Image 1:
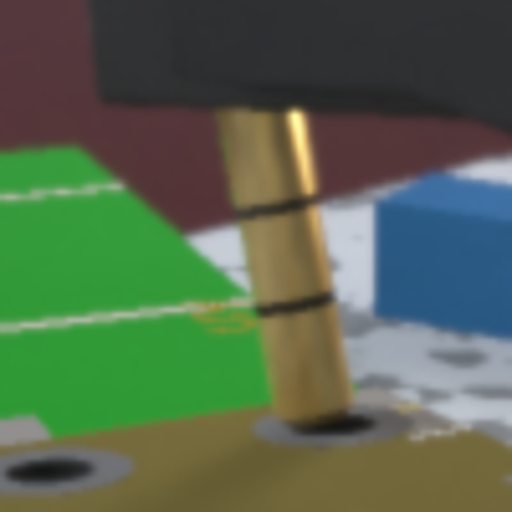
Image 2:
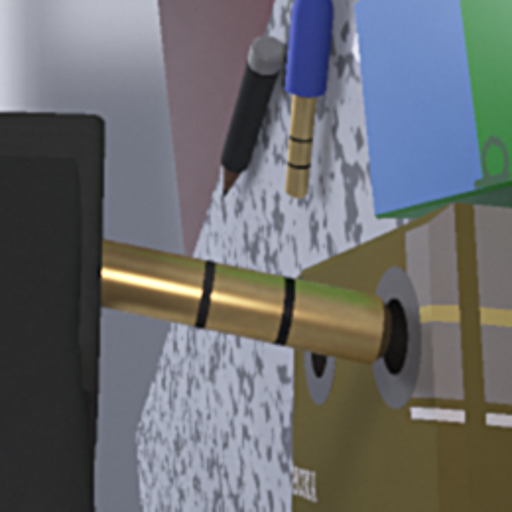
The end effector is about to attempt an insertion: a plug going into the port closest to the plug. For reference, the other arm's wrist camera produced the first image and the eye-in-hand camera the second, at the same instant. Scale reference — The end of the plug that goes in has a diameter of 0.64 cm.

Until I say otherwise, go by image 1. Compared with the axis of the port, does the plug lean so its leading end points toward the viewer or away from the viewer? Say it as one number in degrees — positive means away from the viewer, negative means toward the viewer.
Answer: -4
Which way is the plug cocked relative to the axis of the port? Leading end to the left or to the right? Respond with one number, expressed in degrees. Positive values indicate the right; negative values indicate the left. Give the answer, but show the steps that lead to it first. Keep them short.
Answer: Leading end at [316, 420]
20 mm back along its center line: [269, 165]
If it were straight, that would be at [306, 163]
The difference has a component of 36.5 px to the left
At about 13.25 px/mm, that's 36.5 / 13.25 = 2.8 mm
Its rear end leans asin(2.8 / 20) = 8° that way, so its leading end points to the right
So: 8
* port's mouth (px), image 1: [333, 425]
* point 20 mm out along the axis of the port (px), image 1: [322, 168]
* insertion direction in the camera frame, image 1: [0.05, 0.96, 0.27]
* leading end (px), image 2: [384, 332]
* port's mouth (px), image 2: [394, 336]
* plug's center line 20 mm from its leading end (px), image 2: [173, 287]
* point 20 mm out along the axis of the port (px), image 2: [179, 315]
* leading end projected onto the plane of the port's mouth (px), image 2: [389, 332]
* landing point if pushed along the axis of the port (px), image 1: [317, 426]
